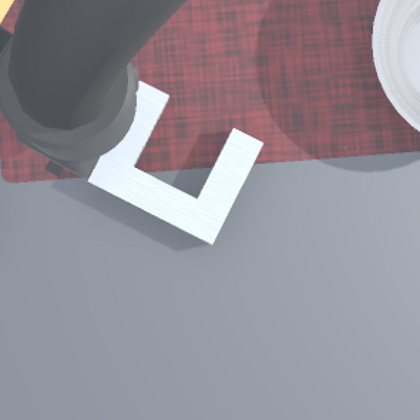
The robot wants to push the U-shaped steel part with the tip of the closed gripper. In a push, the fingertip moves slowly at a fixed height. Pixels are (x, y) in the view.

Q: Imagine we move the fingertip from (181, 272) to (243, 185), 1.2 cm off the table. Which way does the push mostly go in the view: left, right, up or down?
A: up

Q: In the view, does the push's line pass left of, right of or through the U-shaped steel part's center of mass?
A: Right of it

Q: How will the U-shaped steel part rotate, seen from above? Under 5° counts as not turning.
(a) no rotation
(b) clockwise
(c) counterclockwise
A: c
